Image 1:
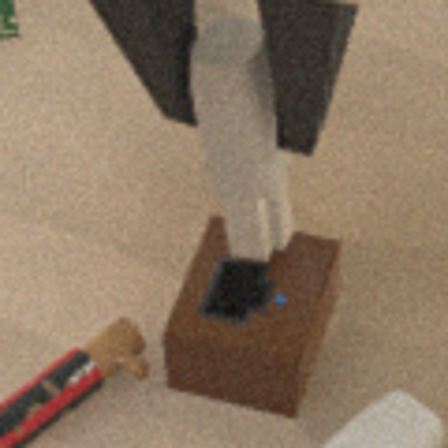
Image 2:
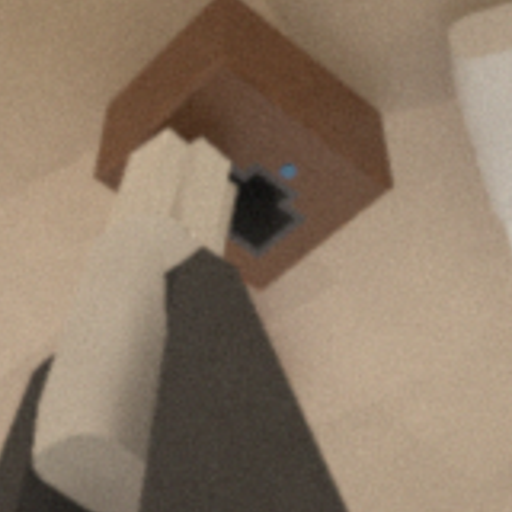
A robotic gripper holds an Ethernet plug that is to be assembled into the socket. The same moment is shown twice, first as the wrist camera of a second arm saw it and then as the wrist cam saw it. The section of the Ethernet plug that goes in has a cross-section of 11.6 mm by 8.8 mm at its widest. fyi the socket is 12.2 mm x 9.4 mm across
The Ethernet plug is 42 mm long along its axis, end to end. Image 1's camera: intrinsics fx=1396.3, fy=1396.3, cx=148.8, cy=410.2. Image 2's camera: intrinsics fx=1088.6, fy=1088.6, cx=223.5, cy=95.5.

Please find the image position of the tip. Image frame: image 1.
(260, 236)

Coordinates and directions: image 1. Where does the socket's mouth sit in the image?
(233, 290)

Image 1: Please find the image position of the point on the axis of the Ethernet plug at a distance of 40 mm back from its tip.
(231, 53)

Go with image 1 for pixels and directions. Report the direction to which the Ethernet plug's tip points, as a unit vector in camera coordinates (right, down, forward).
[0.17, 0.62, 0.76]

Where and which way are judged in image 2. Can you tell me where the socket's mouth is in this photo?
(241, 209)

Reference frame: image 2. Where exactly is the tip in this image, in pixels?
(184, 169)

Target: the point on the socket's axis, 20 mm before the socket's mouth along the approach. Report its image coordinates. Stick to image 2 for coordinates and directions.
(240, 323)

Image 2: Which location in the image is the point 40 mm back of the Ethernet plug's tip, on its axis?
(107, 454)

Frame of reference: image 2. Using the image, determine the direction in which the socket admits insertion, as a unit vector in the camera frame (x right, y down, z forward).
[0.02, -0.55, 0.83]

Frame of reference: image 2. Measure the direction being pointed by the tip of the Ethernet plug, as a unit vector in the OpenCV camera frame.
[0.15, -0.60, 0.78]

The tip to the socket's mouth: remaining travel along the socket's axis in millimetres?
2.9 mm

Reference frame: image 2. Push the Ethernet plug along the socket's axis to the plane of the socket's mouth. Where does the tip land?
(185, 155)

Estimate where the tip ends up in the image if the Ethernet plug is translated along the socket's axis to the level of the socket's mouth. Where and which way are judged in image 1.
(260, 247)

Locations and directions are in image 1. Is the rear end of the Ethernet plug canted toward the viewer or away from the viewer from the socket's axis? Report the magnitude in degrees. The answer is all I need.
Away, 5 deg

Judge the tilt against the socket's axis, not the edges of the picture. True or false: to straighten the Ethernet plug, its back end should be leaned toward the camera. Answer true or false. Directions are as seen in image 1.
true

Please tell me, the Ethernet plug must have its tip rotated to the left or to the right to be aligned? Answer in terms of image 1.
To the left.

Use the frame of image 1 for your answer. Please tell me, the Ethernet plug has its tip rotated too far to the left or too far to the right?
Too far to the right.

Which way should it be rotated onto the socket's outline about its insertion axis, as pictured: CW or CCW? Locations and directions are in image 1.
CCW

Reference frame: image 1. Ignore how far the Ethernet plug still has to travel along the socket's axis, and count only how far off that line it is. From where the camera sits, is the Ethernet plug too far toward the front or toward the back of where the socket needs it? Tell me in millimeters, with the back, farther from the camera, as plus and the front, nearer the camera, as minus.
+9.9 mm

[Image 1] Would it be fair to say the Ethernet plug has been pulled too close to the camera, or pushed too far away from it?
pushed

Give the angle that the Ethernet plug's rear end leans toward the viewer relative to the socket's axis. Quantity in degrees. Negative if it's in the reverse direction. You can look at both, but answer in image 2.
-4

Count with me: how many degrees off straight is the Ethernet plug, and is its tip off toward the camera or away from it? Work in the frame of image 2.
4 degrees, toward the camera.
